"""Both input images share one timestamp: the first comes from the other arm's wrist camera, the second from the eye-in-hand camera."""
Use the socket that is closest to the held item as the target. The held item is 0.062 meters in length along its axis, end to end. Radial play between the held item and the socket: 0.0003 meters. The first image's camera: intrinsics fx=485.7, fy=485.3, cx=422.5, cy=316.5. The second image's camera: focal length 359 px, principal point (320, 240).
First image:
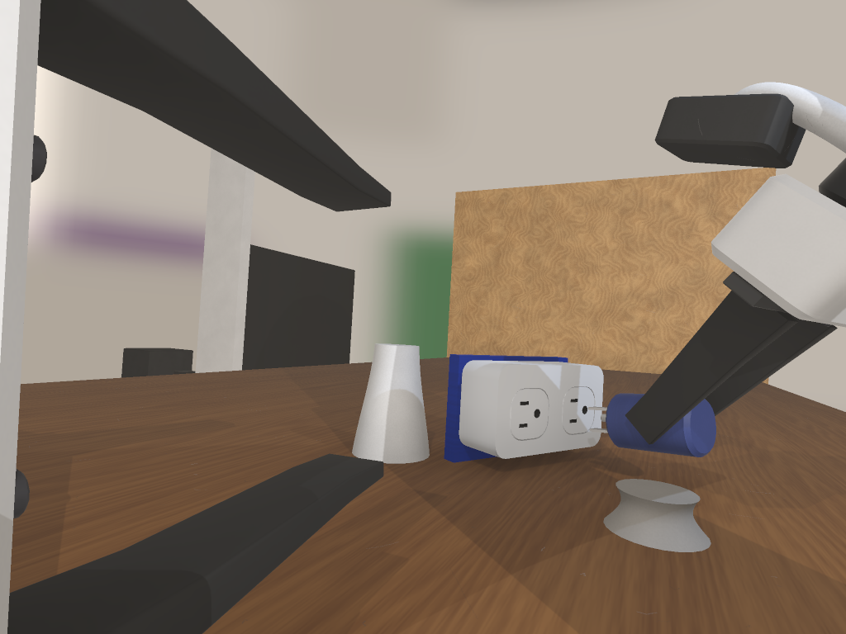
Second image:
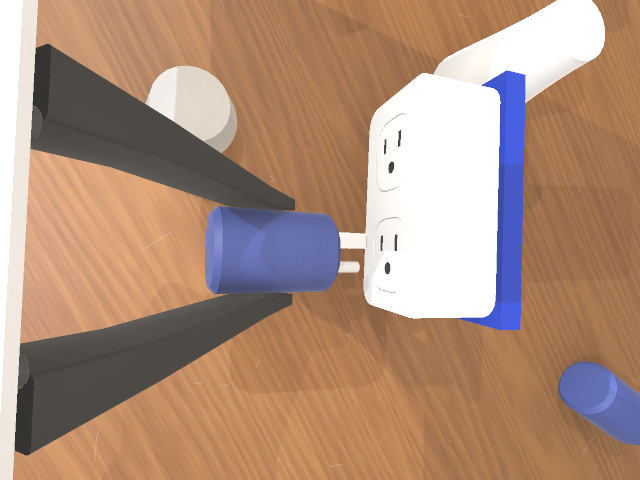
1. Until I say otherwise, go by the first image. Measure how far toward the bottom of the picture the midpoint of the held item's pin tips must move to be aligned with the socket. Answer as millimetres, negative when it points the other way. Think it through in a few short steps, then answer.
Tip at (596, 418), socket at (578, 410)
Gap along the axis ≈ 13.1 mm
Pushed straight in, it lands at (578, 414)
Its miss has a component of 4.1 px toward the bottom of the picture
Scale that way ≈ 1.6 px/mm
Offset = 4.1 / 1.6 = 2.6 mm
So: -2.6
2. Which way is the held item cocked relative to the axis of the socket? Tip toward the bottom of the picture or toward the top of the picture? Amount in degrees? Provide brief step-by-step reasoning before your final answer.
Tip at (596, 418)
50 mm back along its center line: (680, 424)
If it were straight, that would be at (679, 435)
The difference has a component of 10.9 px toward the top of the picture
At about 1.93 px/mm, that's 10.9 / 1.93 = 5.6 mm
Its tail end leans asin(5.6 / 50) = 6° that way, so its tip points toward the bottom of the picture
So: 6° down
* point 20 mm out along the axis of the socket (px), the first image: (606, 416)
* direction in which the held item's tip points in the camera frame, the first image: [-0.59, 0.10, 0.80]
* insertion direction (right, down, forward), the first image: [-0.57, -0.01, 0.82]
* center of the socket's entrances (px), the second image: (388, 254)
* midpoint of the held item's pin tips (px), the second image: (358, 253)
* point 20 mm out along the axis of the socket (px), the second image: (345, 252)
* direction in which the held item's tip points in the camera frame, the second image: [0.91, 0.04, 0.41]
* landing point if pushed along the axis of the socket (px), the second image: (385, 254)
